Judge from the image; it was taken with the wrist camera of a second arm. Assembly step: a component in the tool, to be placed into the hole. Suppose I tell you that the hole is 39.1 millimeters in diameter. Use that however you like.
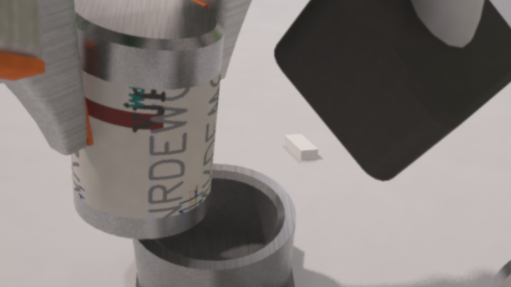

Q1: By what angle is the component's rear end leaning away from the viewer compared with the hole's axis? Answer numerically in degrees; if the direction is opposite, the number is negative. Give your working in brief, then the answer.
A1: If it were straight, the component would be seen about 48° from end-on
It's seen about 53° from end-on
Its rear end leans 53 - 48 = 5° away from the viewer, so its leading end points toward the viewer
Answer: 5
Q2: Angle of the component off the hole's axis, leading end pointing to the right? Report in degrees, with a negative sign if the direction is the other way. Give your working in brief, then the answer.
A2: Leading end at [144, 205]
50 mm back along its center line: [147, 50]
If it were straight, that would be at [127, 57]
The difference has a component of 19.5 px to the right
At about 4.28 px/mm, that's 19.5 / 4.28 = 4.6 mm
Its rear end leans asin(4.6 / 50) = 5° that way, so its leading end points to the left
Answer: -5
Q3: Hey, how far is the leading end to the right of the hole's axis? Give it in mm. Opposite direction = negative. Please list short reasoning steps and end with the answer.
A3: Leading end at [144, 205], hole at [216, 212]
Gap along the axis ≈ 4.2 mm
Pushed straight in, it lands at [145, 215]
Its miss has a component of 71.0 px to the left
Scale that way ≈ 3.42 px/mm
Offset = 71.0 / 3.42 = 20.8 mm
Answer: -20.8
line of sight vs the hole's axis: 48°
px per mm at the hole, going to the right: 3.3
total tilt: 7°
